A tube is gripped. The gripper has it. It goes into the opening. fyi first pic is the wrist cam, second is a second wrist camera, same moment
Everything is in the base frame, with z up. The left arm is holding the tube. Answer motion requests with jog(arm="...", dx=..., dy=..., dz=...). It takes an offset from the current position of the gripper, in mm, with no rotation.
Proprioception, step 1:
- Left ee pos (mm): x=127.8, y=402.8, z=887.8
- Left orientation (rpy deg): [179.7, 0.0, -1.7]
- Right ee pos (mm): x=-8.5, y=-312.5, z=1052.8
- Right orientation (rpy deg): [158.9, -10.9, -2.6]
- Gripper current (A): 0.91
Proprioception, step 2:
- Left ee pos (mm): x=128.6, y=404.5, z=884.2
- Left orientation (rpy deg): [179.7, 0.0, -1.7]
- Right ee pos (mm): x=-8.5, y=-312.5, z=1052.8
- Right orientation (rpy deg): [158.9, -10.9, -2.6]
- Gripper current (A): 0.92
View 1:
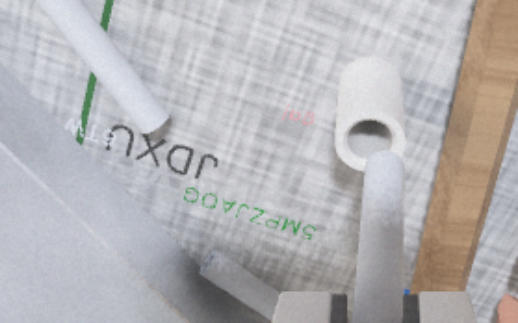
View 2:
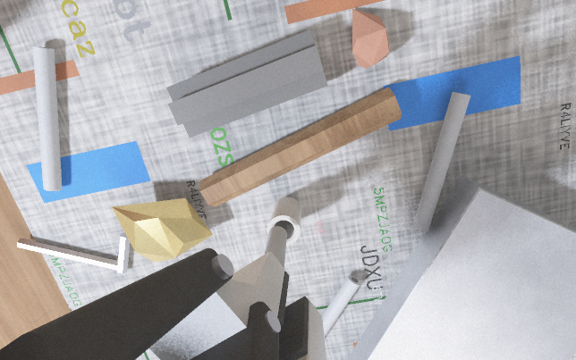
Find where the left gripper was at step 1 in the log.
x=127.8, y=402.8, z=887.8

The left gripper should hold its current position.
jog(arm="left", dx=0.0, dy=0.0, dz=0.0)

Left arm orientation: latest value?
[179.7, 0.0, -1.7]
